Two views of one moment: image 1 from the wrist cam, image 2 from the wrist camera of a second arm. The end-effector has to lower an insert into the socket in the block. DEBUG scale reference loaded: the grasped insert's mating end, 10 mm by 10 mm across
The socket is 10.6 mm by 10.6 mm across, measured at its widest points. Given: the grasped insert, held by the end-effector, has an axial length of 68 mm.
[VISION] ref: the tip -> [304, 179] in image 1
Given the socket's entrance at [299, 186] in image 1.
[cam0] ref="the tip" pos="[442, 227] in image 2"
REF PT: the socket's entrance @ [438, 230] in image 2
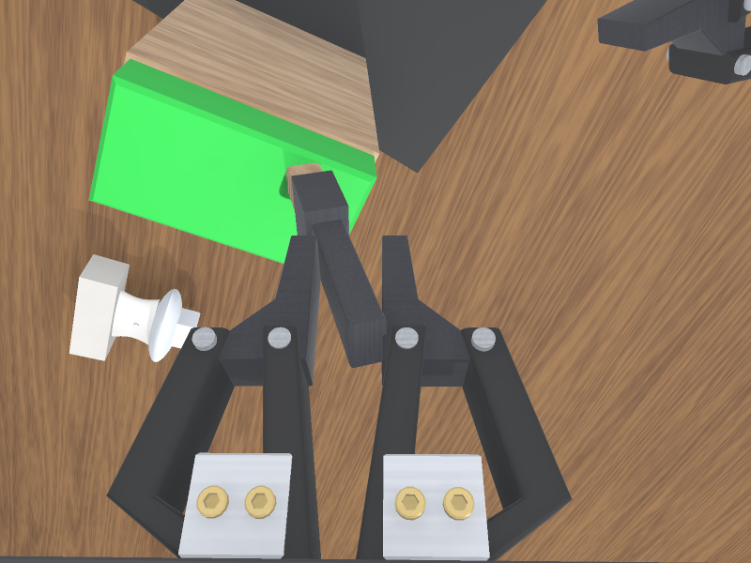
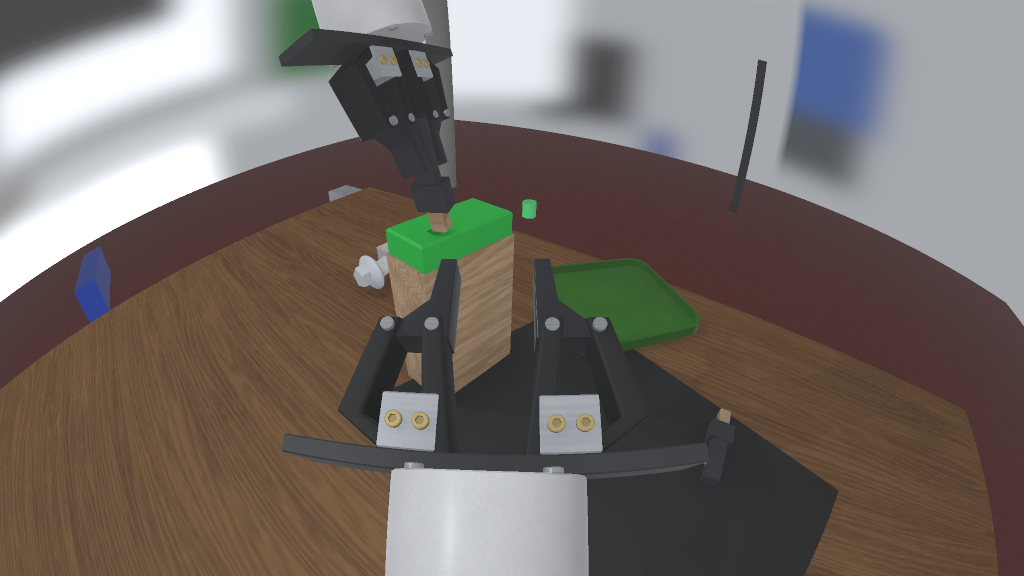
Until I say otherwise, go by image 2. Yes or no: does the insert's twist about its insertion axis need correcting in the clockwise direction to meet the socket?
Yes
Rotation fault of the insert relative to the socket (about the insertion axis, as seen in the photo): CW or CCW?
CCW
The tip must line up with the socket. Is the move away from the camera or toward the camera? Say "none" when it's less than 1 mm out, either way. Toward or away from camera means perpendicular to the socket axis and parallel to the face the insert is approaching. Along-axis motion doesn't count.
away
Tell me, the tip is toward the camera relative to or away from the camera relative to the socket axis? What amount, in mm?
toward, 3.4 mm
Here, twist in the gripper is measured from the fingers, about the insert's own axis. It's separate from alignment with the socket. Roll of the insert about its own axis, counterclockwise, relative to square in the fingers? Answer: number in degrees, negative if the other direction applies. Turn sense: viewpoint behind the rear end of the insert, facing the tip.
-1
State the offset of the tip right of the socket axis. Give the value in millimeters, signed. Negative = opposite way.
+2.6
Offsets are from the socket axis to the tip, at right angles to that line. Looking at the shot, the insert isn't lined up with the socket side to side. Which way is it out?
Right
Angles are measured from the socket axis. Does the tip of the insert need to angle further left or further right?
Further left
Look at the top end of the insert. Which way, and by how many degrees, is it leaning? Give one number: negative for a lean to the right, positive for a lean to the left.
+11°
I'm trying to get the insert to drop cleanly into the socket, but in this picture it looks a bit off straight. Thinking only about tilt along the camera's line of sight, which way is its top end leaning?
Toward the camera
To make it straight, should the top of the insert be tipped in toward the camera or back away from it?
It should be tipped 9 degrees back away from the camera.
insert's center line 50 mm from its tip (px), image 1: [346, 289]
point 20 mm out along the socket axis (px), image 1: [296, 219]
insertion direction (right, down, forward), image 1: [-0.05, -0.58, 0.81]
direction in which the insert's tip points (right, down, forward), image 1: [-0.28, -0.62, 0.73]
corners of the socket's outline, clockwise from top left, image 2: [425, 231], [439, 225], [450, 230], [436, 236]
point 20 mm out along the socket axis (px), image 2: [436, 200]
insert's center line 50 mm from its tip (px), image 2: [421, 151]
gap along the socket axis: 3.7 mm
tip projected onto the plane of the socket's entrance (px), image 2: [442, 232]
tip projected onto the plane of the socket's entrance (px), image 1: [304, 173]
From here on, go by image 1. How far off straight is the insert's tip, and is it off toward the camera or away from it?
3°, toward the camera
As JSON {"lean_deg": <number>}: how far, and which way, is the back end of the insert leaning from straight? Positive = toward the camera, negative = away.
{"lean_deg": -3}
